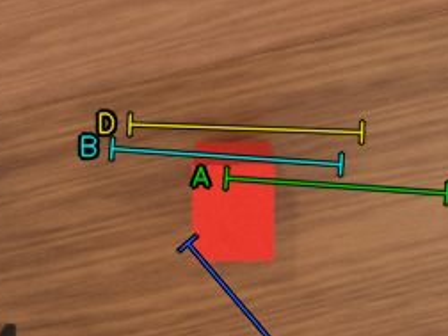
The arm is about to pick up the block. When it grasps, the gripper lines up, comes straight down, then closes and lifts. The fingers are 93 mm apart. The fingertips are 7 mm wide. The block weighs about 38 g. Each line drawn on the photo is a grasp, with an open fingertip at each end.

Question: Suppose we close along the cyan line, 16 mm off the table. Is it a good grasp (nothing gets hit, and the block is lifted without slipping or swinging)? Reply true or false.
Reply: true
